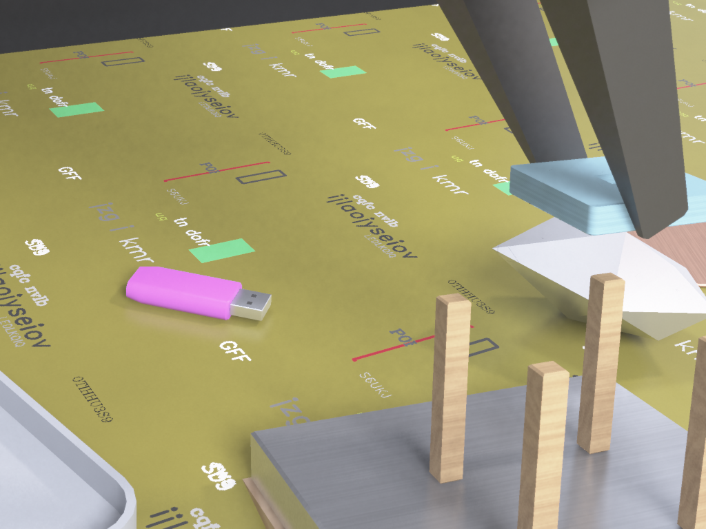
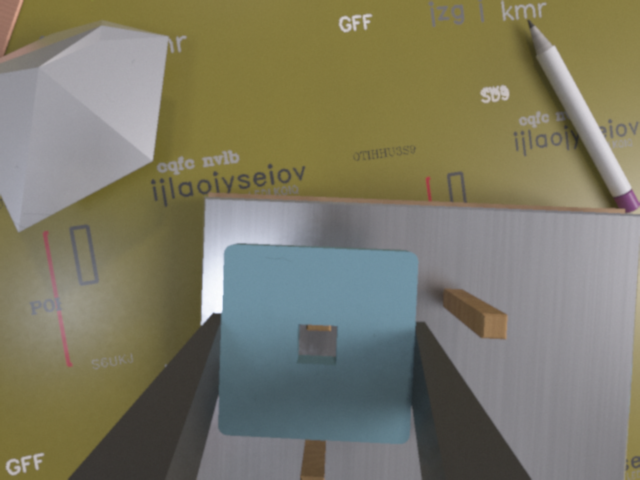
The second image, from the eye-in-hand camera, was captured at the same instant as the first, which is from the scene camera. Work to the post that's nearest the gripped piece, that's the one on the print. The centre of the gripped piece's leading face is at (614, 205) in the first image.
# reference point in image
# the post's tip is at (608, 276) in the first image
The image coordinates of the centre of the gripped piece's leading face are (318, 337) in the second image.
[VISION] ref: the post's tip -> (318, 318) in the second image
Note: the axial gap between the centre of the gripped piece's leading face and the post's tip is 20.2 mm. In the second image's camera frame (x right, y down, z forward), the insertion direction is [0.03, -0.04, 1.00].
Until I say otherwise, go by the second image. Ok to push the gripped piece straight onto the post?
Yes. It's lined up and straight, so guide it straight on.
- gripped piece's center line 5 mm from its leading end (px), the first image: (615, 187)
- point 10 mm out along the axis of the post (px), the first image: (611, 241)
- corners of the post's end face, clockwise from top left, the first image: (593, 274), (610, 272), (622, 278), (605, 281)
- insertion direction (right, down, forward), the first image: [-0.01, 0.95, 0.33]
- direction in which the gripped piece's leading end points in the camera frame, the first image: [-0.02, 0.94, 0.33]
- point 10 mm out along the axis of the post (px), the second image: (317, 326)
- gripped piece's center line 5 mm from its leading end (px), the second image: (317, 342)
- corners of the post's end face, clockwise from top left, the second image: (308, 307), (329, 308), (328, 329), (307, 328)
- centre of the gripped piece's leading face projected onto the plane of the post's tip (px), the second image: (320, 320)
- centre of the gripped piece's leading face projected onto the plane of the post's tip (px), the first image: (607, 277)
